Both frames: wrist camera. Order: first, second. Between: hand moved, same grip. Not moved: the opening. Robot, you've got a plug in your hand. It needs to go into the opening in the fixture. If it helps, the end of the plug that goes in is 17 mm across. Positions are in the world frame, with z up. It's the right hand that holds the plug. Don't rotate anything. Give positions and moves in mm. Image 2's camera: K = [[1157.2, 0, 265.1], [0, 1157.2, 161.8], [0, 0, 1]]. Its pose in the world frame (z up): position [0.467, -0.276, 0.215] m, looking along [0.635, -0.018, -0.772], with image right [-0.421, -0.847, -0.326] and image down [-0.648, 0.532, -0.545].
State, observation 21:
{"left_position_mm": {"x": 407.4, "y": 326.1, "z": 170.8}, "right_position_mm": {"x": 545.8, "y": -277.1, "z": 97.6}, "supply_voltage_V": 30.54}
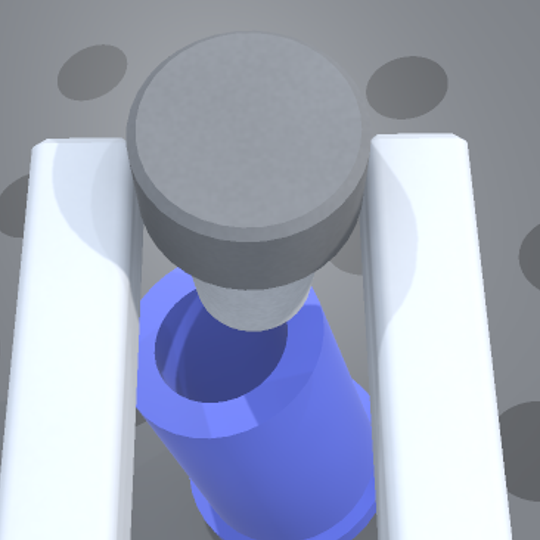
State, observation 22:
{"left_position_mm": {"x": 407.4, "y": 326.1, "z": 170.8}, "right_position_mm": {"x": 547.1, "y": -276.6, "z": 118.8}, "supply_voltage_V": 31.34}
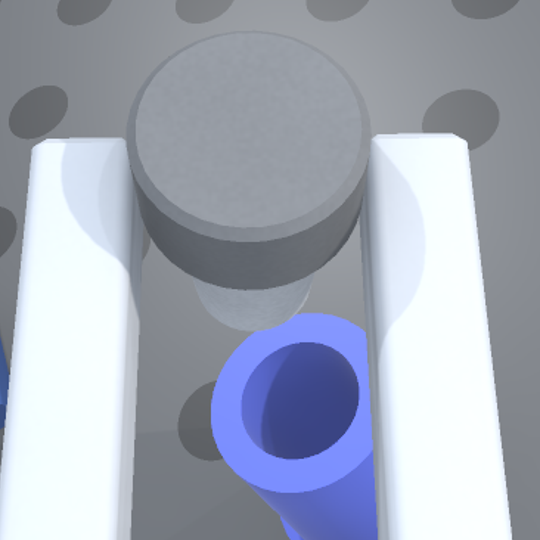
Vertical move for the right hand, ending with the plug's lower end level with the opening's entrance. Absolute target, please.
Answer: {"x": 547.1, "y": -276.6, "z": 89.5}
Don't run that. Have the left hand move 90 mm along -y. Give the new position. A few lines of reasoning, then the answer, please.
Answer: Now at {"x": 407.4, "y": 326.1, "z": 170.8}
Move by {"x": 0.0, "y": -90.0, "z": 0.0}
x: 407.4 + 0.0 = 407.4
y: 326.1 - 90.0 = 236.1
z: 170.8 + 0.0 = 170.8
So: {"x": 407.4, "y": 236.1, "z": 170.8}
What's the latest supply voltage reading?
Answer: 31.34 V
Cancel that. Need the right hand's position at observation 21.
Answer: {"x": 545.8, "y": -277.1, "z": 97.6}
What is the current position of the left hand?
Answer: {"x": 407.4, "y": 326.1, "z": 170.8}
